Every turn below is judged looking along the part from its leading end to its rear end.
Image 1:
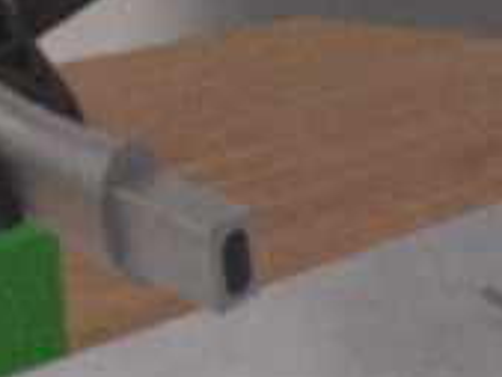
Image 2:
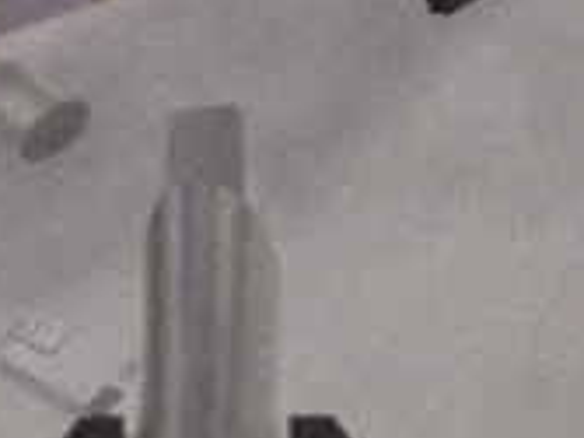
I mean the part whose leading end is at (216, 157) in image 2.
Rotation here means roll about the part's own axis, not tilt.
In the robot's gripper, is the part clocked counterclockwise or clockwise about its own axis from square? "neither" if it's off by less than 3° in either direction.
Clockwise

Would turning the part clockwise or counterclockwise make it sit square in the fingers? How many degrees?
10° counterclockwise
